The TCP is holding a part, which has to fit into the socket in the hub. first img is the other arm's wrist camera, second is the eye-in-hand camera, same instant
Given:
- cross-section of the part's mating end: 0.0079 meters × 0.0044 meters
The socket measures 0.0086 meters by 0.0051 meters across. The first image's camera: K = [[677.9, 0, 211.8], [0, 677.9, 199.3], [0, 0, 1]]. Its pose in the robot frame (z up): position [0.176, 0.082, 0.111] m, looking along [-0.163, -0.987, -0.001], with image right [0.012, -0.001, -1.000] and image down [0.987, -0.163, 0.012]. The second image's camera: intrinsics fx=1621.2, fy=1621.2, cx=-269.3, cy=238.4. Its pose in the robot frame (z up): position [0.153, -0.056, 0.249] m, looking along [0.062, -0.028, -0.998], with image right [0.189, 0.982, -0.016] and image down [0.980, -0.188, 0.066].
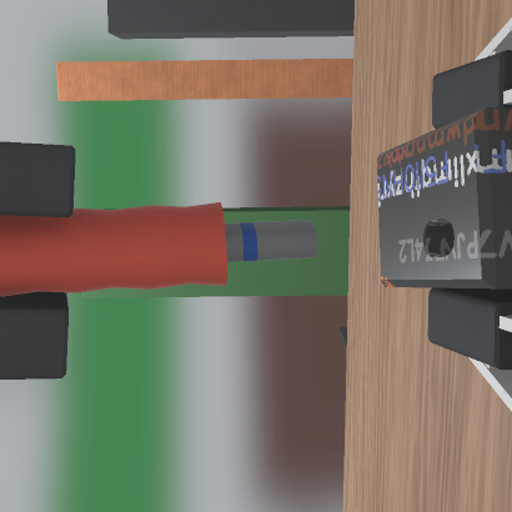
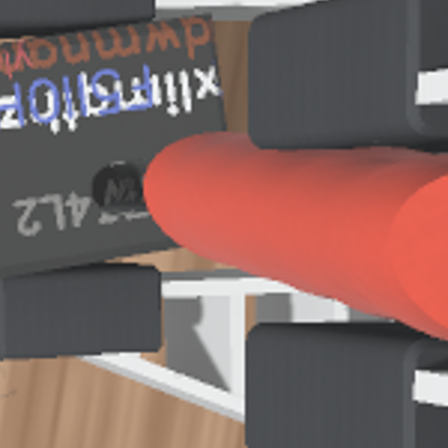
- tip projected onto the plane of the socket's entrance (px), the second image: x=114, y=190

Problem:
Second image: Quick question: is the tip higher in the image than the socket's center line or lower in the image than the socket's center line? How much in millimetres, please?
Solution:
0.3 mm lower

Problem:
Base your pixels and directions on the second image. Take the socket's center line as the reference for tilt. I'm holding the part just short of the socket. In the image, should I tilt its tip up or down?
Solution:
Down

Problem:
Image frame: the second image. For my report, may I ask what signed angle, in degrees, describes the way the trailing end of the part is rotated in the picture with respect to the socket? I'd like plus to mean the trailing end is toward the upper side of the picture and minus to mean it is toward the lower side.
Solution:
-4°
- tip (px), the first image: x=312, y=238
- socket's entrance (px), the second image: x=131, y=186

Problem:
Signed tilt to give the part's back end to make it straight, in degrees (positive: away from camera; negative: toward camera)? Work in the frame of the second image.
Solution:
+8°

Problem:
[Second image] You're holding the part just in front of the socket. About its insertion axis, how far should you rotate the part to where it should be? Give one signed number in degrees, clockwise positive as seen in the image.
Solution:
-23°

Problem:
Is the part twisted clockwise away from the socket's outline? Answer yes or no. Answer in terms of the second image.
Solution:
Yes

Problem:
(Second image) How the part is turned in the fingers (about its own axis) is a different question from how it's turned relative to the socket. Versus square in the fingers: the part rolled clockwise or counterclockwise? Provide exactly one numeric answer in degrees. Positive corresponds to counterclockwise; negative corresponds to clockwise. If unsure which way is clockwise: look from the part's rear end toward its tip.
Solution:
-14
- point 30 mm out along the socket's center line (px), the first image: x=241, y=236
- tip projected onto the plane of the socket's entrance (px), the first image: x=431, y=239

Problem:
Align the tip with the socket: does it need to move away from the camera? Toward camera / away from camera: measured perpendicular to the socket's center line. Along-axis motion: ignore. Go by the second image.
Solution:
yes

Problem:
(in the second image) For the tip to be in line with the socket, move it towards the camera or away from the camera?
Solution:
away
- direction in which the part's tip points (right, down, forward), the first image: [1.00, -0.04, 0.04]
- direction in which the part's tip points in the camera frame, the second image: [-0.03, -0.10, 0.99]
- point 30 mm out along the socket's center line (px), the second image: x=271, y=186
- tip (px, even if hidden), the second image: x=194, y=190
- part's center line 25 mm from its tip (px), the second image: x=293, y=211
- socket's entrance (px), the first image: x=438, y=238
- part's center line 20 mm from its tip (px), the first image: x=176, y=244
